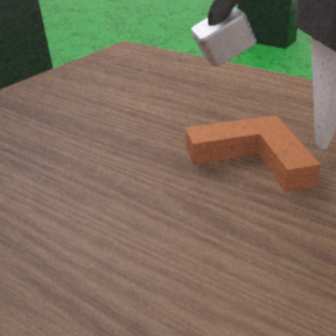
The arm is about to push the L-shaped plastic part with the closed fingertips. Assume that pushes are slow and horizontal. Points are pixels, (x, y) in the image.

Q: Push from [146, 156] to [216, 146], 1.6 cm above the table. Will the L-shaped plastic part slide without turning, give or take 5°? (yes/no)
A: yes
